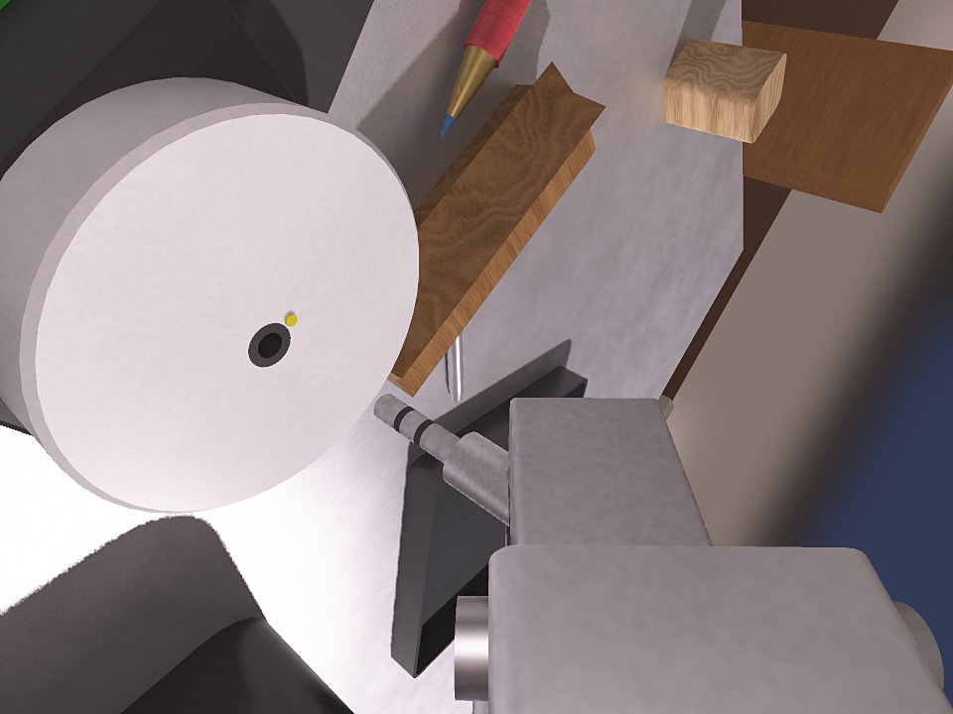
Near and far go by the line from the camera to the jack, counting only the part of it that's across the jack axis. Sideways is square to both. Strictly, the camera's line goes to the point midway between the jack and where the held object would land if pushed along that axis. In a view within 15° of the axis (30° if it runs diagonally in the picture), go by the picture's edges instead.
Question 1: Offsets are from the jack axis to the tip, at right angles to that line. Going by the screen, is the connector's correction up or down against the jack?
The correction is down on the screen.
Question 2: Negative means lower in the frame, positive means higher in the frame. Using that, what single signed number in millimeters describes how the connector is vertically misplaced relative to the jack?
+1.8 mm
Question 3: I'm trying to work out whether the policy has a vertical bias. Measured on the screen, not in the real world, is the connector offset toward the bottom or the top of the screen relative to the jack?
Top
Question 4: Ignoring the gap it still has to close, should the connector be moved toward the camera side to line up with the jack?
No
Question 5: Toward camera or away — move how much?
2.4 mm away from the camera.
